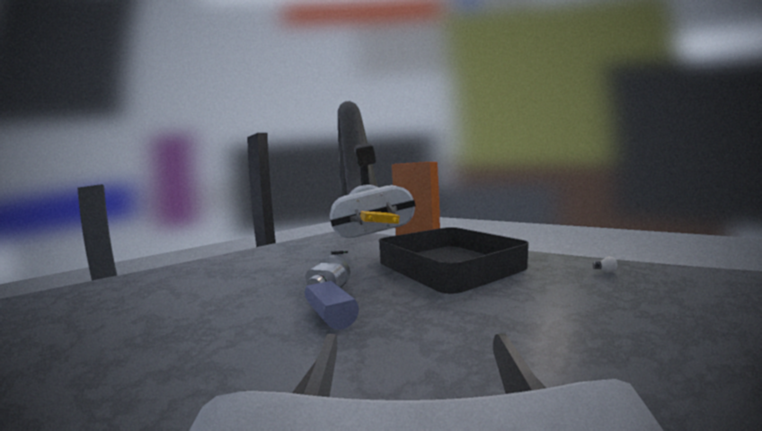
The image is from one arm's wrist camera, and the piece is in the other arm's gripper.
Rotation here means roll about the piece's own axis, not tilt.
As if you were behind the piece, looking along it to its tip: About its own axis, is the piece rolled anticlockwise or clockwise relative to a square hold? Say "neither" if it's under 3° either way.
anticlockwise

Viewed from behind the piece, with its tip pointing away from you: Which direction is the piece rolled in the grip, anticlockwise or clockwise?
anticlockwise

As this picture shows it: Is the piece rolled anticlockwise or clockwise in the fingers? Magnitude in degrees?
clockwise, 18.1°

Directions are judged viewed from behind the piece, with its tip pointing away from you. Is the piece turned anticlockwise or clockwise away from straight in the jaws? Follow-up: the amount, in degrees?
anticlockwise, 18.1°
